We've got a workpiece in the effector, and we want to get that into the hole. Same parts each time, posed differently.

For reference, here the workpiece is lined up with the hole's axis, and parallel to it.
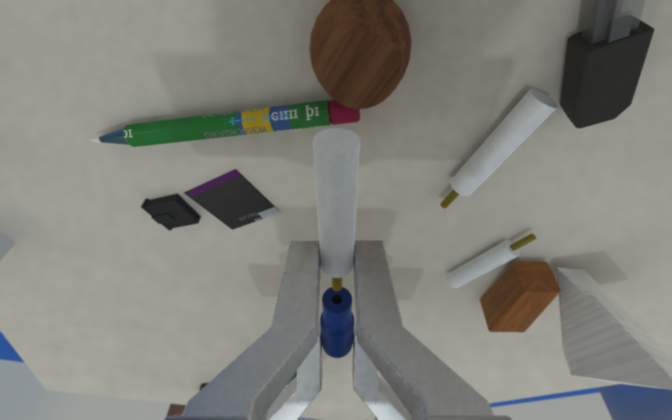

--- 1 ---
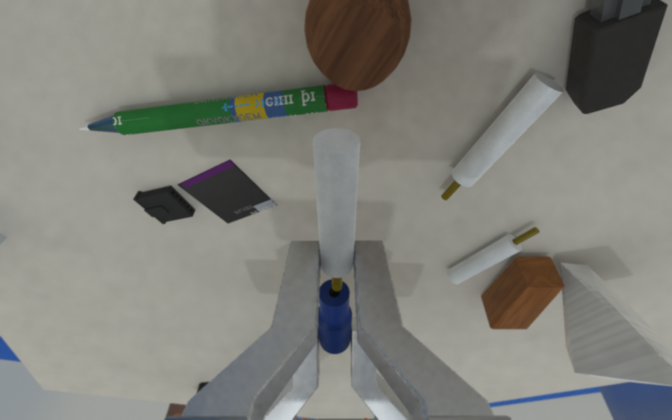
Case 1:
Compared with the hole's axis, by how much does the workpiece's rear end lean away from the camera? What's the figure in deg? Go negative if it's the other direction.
0.0

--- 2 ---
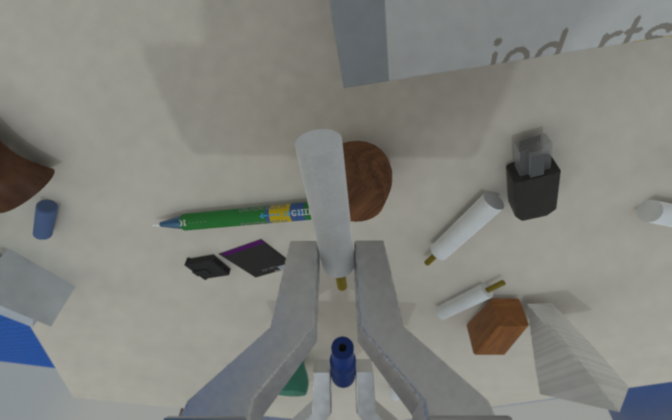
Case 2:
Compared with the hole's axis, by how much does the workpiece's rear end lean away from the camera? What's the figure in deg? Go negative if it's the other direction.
-0.2

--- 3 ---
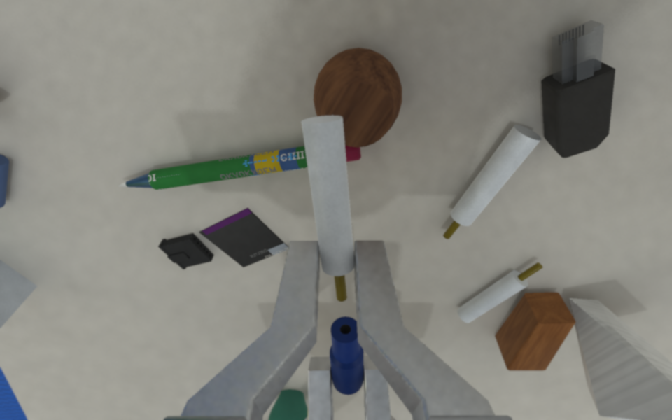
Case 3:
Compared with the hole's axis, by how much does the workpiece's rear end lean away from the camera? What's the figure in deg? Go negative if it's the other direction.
9.5

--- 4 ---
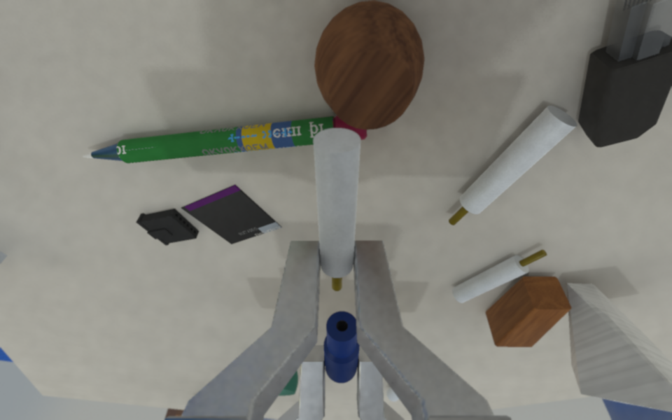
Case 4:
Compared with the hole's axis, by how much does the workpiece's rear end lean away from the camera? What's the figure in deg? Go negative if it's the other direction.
0.0

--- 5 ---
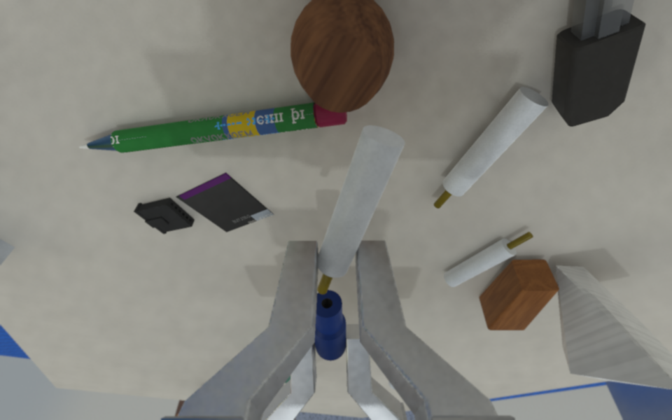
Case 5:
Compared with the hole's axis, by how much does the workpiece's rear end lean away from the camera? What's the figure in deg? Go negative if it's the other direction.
5.3

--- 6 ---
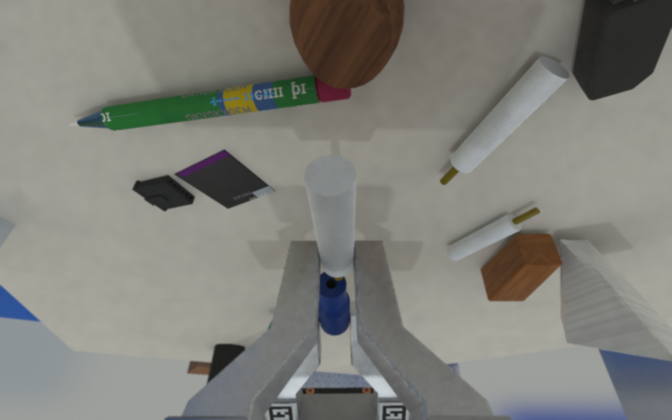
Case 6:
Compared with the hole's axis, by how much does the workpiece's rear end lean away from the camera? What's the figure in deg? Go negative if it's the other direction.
-7.6
